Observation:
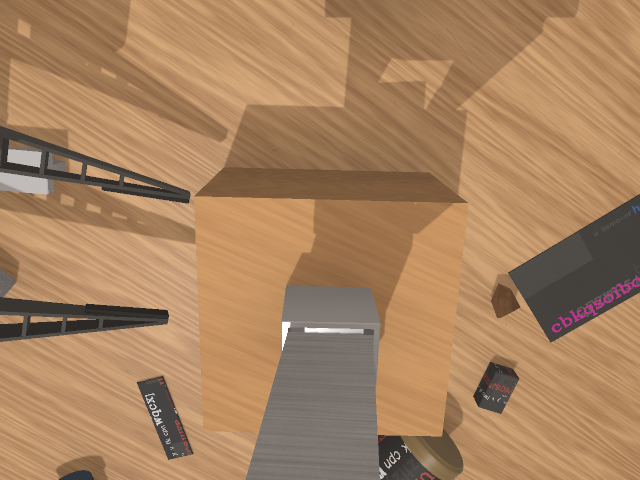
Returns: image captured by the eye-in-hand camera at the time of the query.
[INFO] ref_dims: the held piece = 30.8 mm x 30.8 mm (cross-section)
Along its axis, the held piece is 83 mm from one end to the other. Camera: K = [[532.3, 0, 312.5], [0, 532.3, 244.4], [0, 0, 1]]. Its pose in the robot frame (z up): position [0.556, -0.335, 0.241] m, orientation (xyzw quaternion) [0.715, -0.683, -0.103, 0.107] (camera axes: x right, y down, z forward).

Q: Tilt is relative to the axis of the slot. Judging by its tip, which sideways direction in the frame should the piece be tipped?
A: Left

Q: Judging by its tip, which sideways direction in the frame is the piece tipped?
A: Right

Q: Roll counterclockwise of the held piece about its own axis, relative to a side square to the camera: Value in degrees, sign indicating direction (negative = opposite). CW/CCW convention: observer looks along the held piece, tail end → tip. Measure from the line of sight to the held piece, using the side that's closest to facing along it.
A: 5

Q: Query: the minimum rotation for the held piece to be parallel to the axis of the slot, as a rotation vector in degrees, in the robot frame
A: [5, 1, 0]

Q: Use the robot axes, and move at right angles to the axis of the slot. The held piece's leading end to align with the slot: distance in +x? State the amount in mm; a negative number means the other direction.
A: 0

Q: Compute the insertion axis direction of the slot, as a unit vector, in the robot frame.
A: [0.00, 0.00, -1.00]

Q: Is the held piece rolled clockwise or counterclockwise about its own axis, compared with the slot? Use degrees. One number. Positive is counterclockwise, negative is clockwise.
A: 1

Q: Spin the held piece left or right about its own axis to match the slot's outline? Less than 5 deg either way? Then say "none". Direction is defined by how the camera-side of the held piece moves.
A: none
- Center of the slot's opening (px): (329, 366)
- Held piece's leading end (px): (329, 370)
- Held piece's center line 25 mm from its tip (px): (325, 411)
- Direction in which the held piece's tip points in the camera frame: [0.08, -0.30, 0.95]
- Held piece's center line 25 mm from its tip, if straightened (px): (331, 410)
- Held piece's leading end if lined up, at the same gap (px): (329, 371)
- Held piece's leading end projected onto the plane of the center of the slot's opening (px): (329, 365)
